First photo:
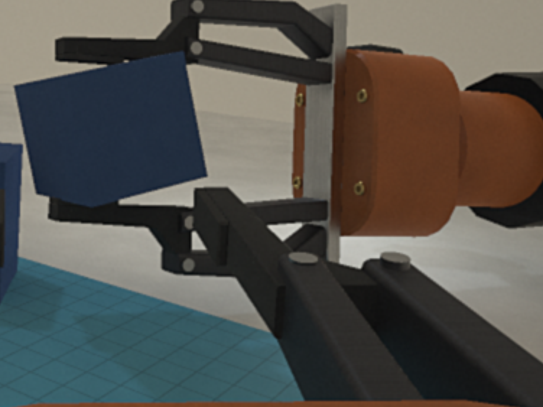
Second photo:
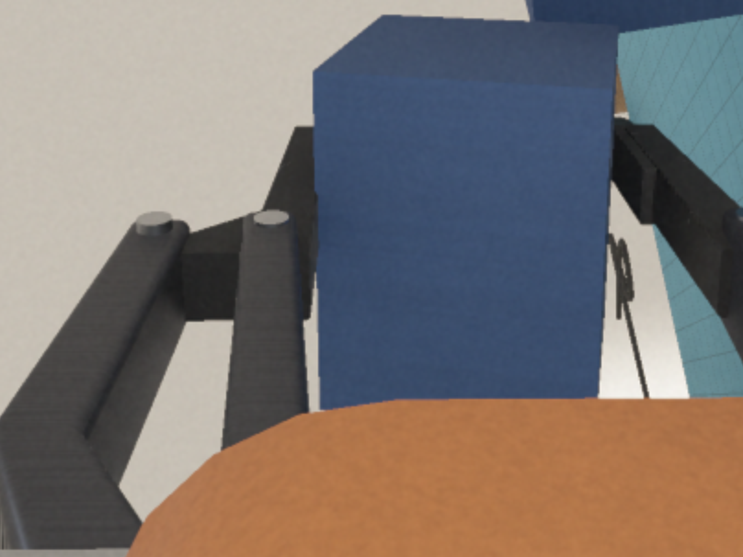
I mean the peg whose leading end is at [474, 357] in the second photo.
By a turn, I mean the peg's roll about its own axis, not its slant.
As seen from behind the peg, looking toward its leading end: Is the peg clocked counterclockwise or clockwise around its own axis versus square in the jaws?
Clockwise
